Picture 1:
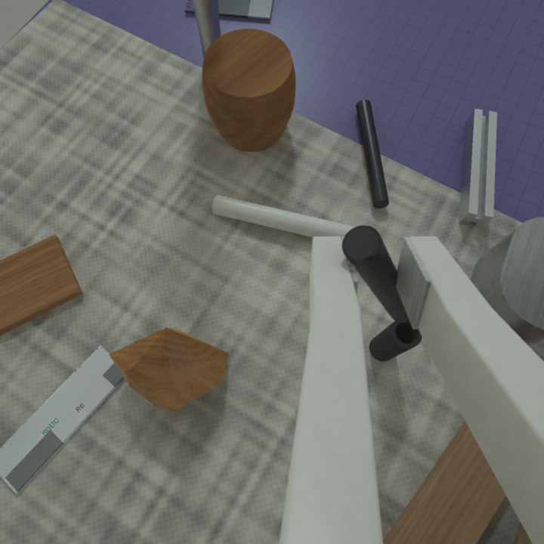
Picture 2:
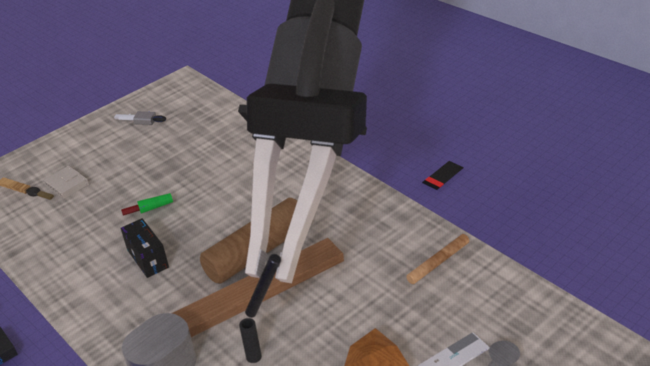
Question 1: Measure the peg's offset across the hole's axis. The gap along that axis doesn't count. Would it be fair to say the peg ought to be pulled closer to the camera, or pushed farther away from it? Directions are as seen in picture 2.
pushed
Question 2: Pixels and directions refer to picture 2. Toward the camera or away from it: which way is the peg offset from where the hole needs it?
Toward
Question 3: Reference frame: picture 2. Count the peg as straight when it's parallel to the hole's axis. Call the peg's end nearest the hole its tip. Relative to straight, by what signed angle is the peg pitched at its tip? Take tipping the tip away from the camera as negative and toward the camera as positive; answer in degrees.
-12°
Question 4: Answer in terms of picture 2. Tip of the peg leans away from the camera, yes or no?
Yes
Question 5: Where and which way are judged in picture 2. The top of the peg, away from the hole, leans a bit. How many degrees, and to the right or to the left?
21° to the right
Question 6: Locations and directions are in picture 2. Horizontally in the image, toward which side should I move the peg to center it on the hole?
The left.
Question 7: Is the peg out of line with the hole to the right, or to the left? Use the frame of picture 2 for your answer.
right
